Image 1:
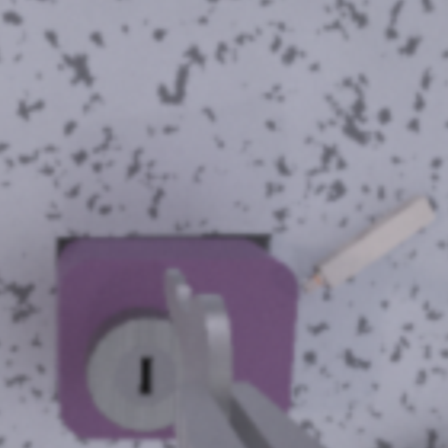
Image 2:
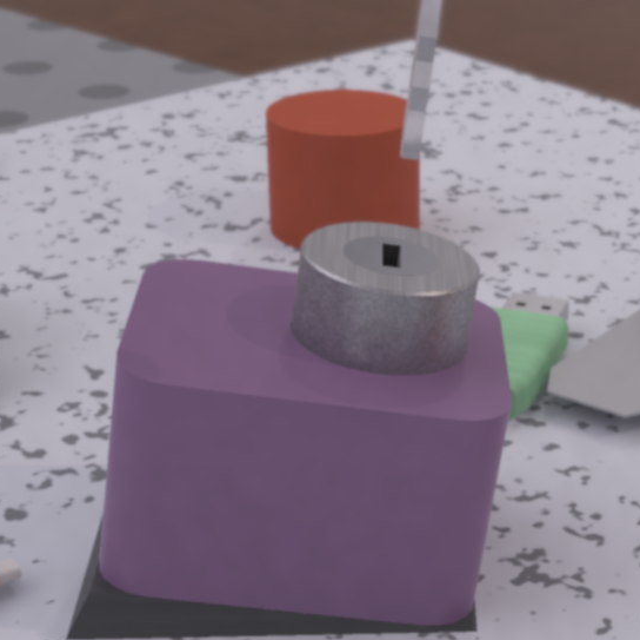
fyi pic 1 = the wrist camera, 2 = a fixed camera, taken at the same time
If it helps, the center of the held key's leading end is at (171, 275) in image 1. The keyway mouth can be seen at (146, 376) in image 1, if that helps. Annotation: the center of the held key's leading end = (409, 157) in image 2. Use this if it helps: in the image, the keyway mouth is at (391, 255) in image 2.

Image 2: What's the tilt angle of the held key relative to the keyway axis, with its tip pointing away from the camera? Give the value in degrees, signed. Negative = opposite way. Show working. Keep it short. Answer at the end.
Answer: Tip at (409, 157)
10 mm back along its center line: (420, 79)
If it were straight, that would be at (420, 82)
The difference has a component of 4.1 px further from the camera
At about 2.23 px/mm, that's 4.1 / 2.23 = 1.8 mm
Its back end leans asin(1.8 / 10) = 10° that way, so its tip points nearer to the camera
Answer: -10
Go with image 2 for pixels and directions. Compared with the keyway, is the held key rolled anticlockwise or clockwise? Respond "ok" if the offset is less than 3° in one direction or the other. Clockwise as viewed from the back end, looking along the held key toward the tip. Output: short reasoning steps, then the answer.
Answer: Across its tip, its midline runs from (400, 156) to (418, 158)
Matched to the keyway, that would run from (400, 156) to (418, 158)
So it's rolled about 0°
Answer: ok
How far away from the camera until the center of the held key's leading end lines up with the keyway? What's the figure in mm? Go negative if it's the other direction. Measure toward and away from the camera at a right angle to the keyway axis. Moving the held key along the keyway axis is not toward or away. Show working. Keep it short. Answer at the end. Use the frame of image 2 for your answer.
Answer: Image 2: tip at (409, 157), keyway at (391, 255)
Image 1: tip at (171, 275), keyway at (146, 376)
Let g be the gap along the axis, d the offset away from image 2's camera, and s the offset to the right in image 2
s ≈ 0.4 mm
In image 2 it looks 12.8 mm out along the axis: 0.93 g + 0.37 d = 12.8
In image 1 it looks -16.4 mm out along the axis: 0.29 g + 0.86 d - 0.42 s = -16.4
Solving: g = 24.6 mm, d = -27.2 mm
Answer: 27.2
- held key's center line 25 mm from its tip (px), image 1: (188, 327)
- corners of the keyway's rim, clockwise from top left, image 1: (140, 357), (152, 357), (151, 395), (139, 395)
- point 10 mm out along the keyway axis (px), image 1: (151, 388)
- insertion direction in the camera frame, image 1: [0.00, -0.28, 0.96]
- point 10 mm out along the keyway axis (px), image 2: (401, 192)
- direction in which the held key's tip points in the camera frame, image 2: [-0.16, 0.96, 0.23]
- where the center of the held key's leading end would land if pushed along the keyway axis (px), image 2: (382, 332)
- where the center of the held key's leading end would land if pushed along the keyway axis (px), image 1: (155, 255)
